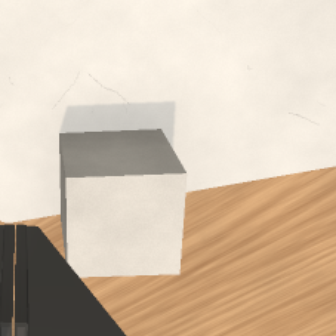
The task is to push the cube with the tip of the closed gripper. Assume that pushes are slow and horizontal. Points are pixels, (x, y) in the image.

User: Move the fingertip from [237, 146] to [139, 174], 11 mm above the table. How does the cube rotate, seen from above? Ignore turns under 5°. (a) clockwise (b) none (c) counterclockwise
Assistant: b
